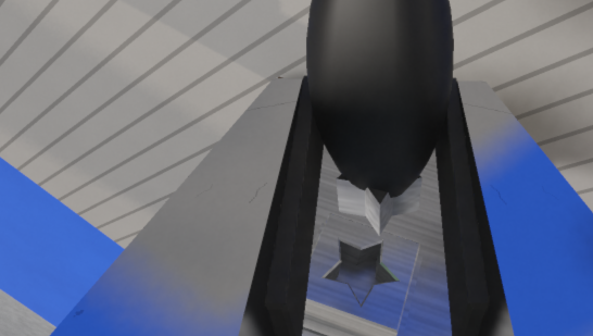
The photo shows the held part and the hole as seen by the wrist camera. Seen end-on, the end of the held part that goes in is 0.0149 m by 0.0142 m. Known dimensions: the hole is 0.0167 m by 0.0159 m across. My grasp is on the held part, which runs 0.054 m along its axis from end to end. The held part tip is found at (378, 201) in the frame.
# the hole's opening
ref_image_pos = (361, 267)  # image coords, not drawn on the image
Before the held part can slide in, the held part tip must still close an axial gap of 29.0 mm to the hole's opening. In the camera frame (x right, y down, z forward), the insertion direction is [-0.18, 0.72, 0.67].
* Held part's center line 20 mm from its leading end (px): (379, 131)
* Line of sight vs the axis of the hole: 30°
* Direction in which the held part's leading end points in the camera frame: [-0.03, 0.70, 0.71]
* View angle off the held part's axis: 34°
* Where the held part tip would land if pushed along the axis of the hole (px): (358, 276)
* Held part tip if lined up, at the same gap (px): (381, 192)
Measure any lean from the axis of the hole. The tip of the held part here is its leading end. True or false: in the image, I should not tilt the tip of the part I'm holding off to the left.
False
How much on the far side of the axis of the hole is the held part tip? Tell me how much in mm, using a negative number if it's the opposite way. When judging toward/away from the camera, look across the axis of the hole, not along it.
-2.3
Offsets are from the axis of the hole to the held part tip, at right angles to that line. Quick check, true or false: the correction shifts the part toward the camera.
False
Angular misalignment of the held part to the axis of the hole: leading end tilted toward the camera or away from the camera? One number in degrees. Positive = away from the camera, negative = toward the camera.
4
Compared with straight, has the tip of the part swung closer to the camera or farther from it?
farther
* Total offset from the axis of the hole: 2.3 mm
